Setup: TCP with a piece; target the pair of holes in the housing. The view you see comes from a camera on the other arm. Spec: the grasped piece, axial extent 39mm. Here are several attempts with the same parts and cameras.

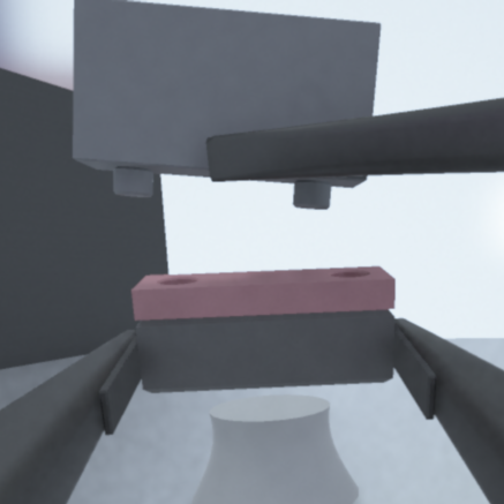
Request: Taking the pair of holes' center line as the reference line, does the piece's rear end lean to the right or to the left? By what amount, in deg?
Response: Right, 6°
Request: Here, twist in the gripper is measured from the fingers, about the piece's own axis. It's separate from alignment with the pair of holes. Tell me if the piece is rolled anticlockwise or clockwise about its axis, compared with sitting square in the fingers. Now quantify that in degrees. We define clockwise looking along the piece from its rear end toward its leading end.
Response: 0°
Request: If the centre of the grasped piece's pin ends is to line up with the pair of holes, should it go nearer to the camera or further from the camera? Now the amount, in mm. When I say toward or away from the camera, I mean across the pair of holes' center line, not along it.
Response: Nearer, 1 mm
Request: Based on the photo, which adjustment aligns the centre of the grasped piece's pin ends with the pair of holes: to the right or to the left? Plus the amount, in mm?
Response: Right, 9 mm
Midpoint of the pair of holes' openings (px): [263, 277]

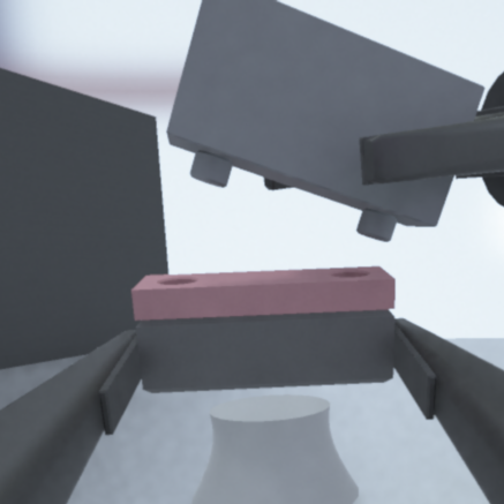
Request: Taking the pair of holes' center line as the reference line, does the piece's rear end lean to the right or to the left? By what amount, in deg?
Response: Right, 20°
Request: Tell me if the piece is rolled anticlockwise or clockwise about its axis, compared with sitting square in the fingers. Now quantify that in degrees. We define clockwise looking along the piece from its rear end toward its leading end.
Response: Clockwise, 25°
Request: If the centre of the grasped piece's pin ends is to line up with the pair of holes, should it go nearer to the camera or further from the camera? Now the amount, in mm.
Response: Nearer, 1 mm
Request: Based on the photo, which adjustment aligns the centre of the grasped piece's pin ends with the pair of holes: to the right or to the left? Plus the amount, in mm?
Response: Left, 7 mm
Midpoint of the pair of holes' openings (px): [263, 277]

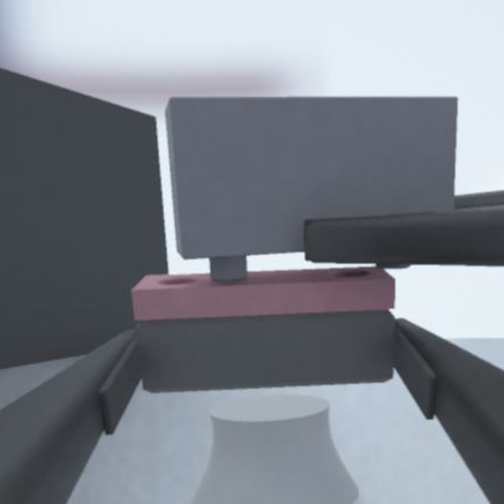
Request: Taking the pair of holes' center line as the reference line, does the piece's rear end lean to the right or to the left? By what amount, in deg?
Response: 0°
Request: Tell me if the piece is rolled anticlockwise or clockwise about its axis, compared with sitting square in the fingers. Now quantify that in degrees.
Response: Anticlockwise, 12°
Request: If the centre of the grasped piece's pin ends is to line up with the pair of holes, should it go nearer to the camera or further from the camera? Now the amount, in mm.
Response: 0 mm
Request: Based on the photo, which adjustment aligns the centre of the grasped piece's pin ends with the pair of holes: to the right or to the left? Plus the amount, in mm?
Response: Left, 12 mm
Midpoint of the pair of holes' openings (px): [263, 277]

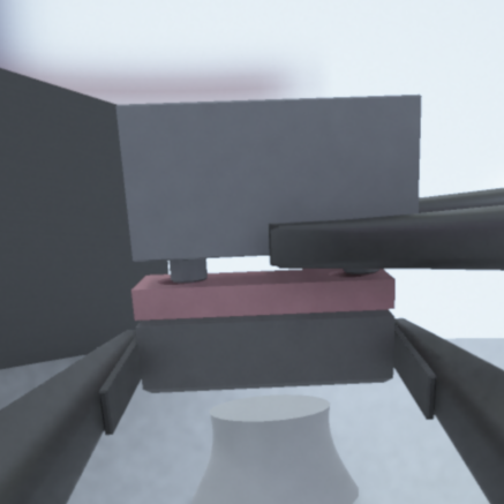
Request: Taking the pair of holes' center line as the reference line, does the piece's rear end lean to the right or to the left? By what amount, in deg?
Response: 0°
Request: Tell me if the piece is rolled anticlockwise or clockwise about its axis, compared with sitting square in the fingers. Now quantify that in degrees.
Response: Clockwise, 5°
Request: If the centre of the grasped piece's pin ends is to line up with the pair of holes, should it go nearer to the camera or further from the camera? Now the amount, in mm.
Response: Further, 1 mm
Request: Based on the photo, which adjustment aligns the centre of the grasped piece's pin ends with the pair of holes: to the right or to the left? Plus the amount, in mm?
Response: Left, 3 mm
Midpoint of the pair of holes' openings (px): [263, 277]
